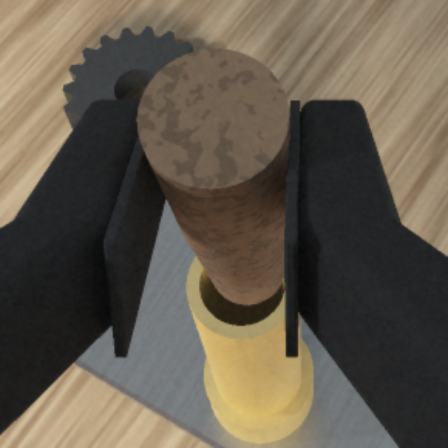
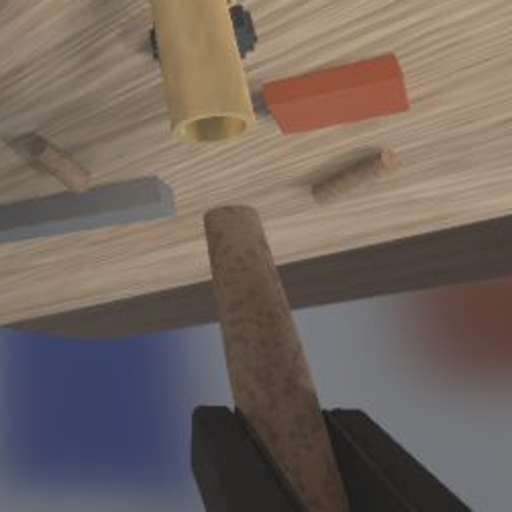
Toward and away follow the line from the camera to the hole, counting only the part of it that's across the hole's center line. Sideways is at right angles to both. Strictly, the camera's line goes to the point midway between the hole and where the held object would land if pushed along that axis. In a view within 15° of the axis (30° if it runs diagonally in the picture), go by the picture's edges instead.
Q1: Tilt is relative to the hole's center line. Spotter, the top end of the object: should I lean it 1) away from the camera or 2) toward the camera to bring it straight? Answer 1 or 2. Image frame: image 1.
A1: 1

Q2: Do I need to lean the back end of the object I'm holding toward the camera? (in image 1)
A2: No.

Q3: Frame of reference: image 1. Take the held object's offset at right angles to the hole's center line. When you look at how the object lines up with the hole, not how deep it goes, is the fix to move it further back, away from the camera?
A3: Yes

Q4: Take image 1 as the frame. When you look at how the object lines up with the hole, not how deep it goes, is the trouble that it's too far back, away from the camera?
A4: No

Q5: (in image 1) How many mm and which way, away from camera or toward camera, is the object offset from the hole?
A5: 4 mm toward the camera.

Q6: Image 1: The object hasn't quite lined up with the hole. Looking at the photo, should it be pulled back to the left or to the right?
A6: It should be pulled back to the left.
